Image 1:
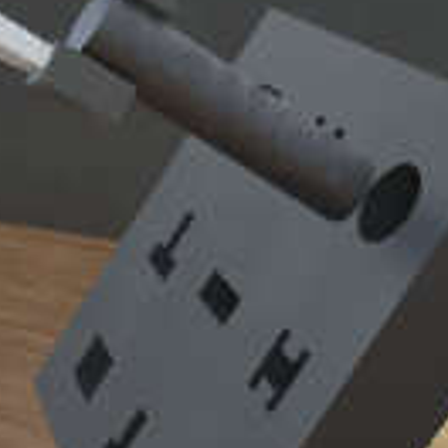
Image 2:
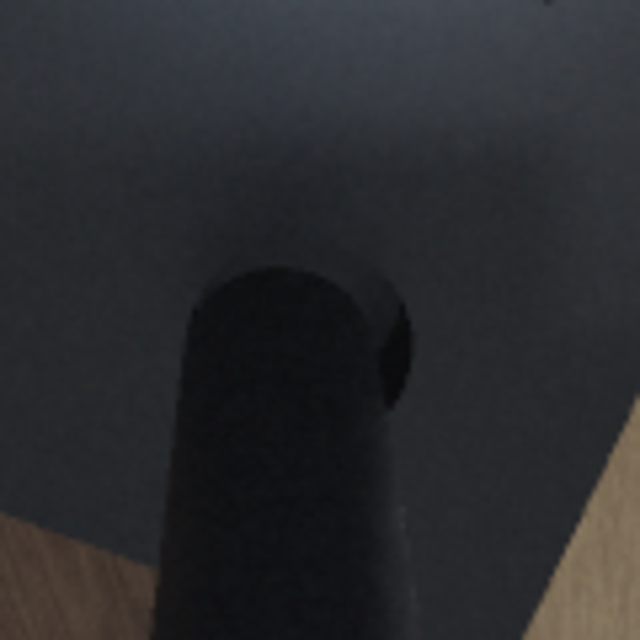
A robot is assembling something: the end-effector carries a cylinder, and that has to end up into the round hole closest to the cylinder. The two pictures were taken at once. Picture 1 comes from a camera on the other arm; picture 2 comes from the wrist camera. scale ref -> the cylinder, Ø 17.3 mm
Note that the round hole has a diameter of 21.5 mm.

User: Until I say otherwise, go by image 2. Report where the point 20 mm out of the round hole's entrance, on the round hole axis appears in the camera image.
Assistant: [300, 424]
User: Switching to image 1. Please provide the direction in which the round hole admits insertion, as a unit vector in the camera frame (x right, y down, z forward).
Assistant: [0.80, 0.47, 0.38]
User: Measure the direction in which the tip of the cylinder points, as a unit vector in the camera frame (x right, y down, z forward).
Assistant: [0.79, 0.48, 0.39]
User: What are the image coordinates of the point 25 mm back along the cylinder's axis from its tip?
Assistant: [267, 137]
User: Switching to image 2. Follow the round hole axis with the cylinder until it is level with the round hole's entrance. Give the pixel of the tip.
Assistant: [279, 325]
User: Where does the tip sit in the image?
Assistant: [279, 360]
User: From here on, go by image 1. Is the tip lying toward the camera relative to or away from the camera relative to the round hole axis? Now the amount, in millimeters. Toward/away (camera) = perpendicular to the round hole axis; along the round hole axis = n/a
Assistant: 1.5 mm away
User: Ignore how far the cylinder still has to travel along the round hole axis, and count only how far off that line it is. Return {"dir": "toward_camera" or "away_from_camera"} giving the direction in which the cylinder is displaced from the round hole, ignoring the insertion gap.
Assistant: {"dir": "away_from_camera"}
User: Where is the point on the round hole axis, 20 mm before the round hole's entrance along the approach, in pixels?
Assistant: [325, 162]
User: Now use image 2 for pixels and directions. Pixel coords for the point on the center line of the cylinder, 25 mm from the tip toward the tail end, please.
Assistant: [281, 467]
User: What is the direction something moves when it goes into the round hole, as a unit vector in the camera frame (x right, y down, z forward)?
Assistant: [0.00, -0.31, 0.95]
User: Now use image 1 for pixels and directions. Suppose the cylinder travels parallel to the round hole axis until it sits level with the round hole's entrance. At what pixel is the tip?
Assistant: [380, 210]
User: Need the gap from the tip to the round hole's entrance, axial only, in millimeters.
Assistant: 10.0
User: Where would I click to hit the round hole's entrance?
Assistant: [388, 202]
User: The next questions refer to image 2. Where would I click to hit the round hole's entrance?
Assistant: [299, 348]
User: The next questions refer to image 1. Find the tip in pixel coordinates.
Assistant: [348, 190]
